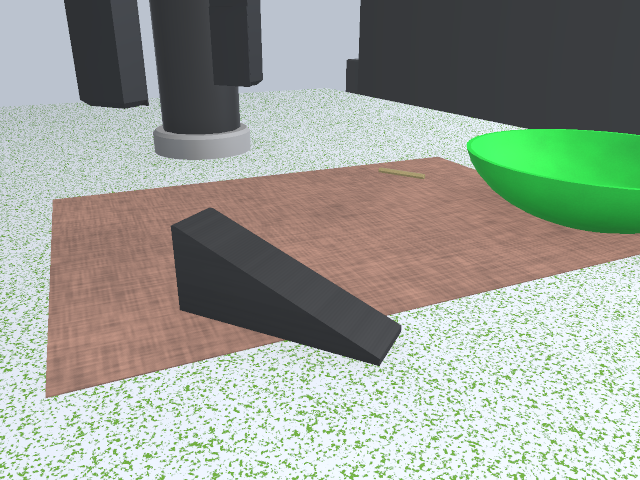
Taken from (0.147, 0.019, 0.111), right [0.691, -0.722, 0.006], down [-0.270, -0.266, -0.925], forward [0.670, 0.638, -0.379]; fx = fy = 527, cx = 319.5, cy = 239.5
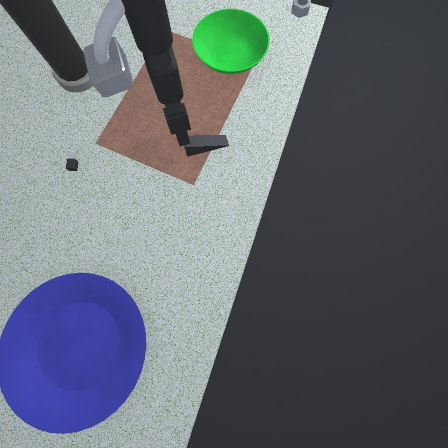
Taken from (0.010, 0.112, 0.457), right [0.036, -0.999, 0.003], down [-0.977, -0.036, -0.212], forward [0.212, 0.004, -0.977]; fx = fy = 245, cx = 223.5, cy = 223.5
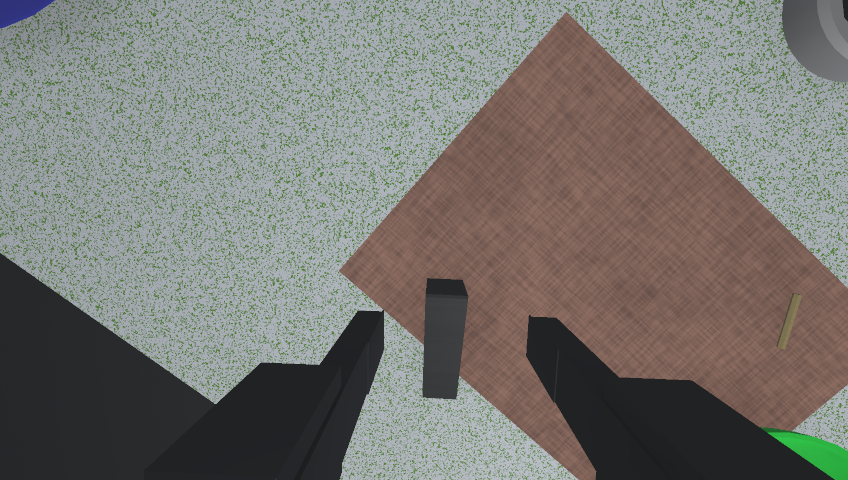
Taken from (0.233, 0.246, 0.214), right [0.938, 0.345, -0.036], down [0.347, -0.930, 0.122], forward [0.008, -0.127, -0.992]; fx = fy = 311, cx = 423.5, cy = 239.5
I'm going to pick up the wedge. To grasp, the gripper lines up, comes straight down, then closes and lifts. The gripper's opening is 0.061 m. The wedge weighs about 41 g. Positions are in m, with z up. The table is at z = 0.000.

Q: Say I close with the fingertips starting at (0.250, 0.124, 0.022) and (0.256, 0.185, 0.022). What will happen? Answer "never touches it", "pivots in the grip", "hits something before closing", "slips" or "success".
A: hits something before closing
